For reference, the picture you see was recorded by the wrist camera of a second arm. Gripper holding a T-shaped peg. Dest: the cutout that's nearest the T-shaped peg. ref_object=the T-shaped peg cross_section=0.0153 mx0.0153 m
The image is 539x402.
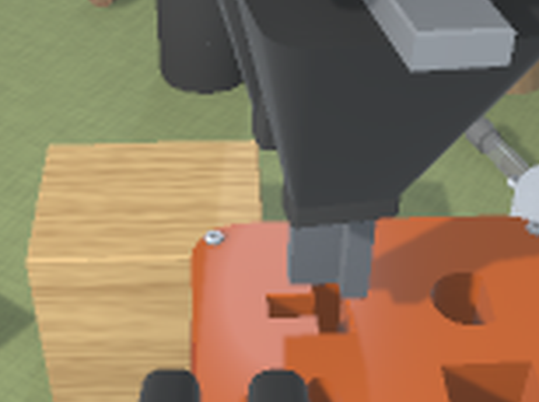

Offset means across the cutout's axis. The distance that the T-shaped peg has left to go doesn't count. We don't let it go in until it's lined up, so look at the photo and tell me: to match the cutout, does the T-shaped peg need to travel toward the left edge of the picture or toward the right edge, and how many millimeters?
Toward the left edge, 3 mm
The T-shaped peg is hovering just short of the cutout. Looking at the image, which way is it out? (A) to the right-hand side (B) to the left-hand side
A
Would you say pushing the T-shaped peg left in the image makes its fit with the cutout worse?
No
